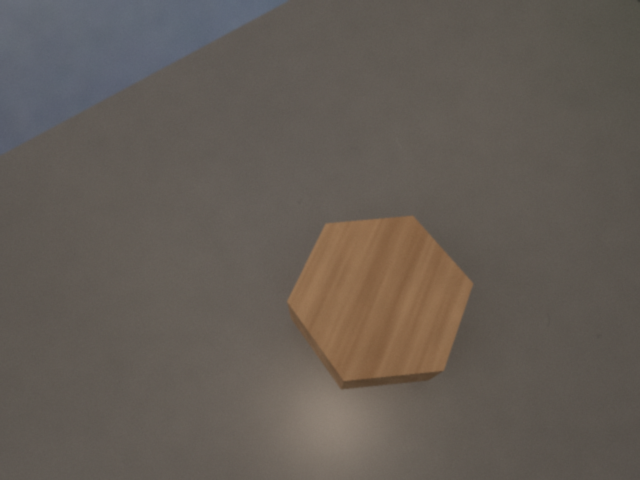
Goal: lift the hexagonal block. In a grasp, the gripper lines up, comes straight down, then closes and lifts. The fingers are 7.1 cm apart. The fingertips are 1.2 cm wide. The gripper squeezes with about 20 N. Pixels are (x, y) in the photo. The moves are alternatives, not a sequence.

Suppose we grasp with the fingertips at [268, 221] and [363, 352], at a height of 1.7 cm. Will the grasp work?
No

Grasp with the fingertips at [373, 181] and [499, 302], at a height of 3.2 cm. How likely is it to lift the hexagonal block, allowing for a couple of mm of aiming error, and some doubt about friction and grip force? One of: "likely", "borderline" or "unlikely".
unlikely
